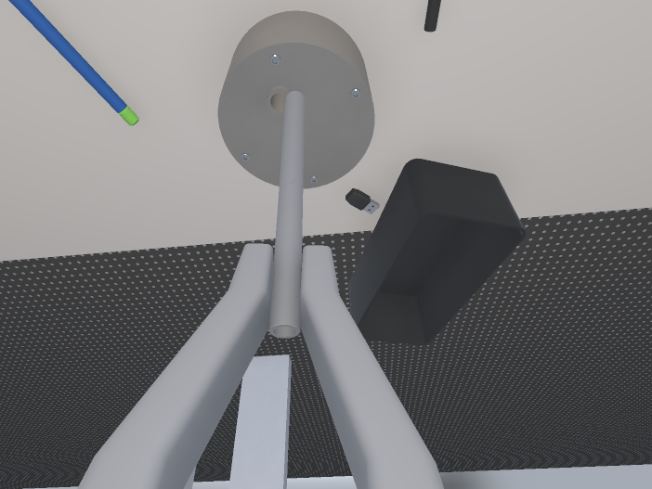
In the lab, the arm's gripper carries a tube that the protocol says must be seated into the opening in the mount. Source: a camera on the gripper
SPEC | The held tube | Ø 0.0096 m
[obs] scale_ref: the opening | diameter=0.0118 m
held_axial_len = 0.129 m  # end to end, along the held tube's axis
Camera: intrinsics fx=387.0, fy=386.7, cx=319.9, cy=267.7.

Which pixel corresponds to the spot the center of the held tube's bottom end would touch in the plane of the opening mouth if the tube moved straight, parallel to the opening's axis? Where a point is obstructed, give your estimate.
(297, 68)

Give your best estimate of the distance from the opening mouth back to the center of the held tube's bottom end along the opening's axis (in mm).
37.7 mm

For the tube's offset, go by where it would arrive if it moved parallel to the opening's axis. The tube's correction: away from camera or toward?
Away from the camera.

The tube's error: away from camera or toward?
Toward the camera.

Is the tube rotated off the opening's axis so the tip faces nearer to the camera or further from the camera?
nearer

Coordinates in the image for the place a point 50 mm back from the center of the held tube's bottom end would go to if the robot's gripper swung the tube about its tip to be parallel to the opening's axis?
(291, 157)

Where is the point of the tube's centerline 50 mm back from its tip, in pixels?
(292, 164)

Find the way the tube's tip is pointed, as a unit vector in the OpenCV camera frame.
[-0.01, -0.80, 0.59]

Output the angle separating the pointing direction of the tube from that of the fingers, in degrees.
10°

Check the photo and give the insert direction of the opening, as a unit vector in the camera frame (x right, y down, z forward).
[-0.01, -0.76, 0.65]

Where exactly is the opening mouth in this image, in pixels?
(280, 102)

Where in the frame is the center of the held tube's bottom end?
(295, 100)

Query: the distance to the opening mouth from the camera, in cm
25.6 cm

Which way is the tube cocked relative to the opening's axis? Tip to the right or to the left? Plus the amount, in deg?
left, 1°

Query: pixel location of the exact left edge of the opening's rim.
(270, 100)
